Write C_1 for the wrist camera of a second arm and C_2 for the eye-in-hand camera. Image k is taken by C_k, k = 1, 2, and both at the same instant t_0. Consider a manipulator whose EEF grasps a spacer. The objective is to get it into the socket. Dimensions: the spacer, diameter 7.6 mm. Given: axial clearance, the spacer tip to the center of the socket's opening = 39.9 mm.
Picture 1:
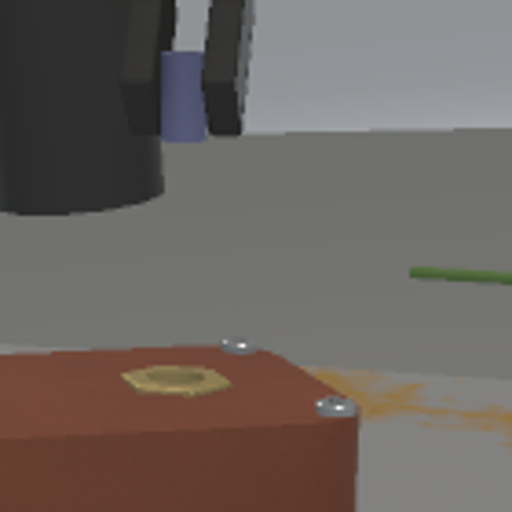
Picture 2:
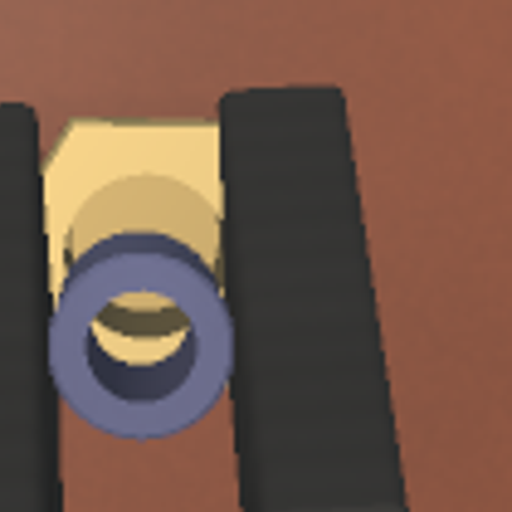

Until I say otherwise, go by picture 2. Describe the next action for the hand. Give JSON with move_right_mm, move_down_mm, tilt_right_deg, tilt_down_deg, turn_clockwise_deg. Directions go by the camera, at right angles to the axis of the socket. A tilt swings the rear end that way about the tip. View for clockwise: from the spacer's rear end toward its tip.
{"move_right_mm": 0.6, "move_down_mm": 0.3, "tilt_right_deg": 0, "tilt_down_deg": 0, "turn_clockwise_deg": 0}
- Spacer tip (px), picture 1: (183, 140)
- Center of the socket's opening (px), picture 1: (176, 376)
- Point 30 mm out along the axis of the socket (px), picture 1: (179, 199)
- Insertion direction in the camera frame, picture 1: [0.02, 0.98, 0.21]
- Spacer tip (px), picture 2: (140, 314)
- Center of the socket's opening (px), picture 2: (146, 256)
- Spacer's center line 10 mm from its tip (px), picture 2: (141, 336)
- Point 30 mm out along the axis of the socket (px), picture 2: (150, 302)
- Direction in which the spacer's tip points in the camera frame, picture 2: [0.01, 0.00, 1.00]
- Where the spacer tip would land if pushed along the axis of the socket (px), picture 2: (136, 250)
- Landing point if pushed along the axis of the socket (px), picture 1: (178, 377)
